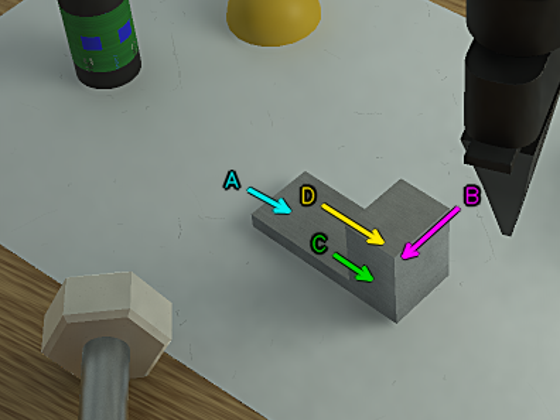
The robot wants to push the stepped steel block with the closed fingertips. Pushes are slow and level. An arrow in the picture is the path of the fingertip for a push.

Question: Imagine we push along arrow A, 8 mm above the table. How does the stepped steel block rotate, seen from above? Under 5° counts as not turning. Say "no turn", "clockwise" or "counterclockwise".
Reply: no turn
